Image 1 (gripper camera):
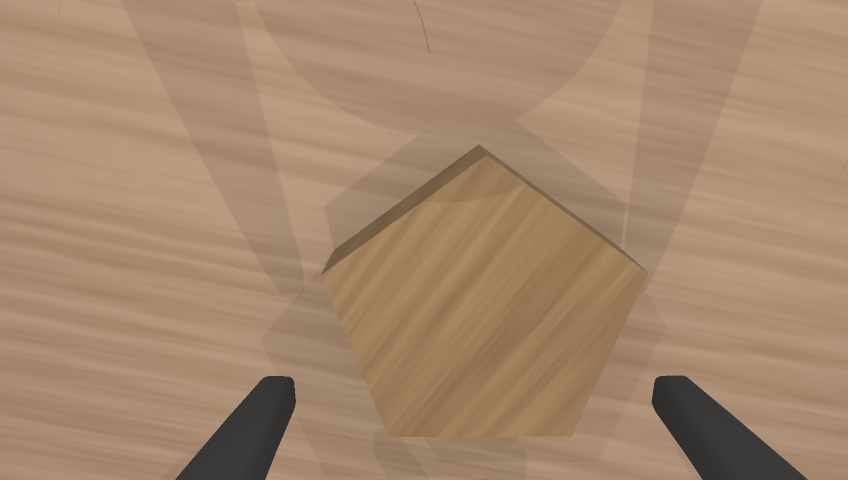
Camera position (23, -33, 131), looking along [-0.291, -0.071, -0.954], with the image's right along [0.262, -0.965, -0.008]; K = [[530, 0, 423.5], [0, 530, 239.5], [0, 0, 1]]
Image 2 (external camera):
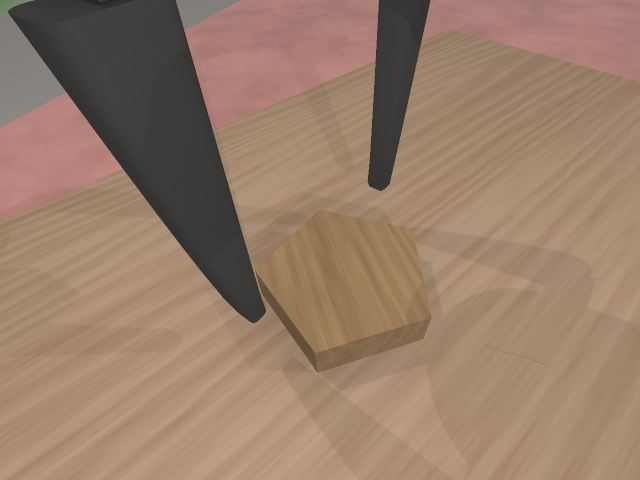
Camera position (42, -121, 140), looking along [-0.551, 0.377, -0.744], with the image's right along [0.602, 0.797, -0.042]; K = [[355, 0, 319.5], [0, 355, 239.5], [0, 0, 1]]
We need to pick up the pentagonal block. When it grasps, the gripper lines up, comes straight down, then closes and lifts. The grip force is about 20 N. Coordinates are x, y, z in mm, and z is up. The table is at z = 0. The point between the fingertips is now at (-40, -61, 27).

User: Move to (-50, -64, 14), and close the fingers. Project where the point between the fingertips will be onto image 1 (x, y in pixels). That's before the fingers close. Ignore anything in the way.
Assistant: (467, 398)

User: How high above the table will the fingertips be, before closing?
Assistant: 14 mm

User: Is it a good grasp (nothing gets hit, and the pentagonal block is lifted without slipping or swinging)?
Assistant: Yes.
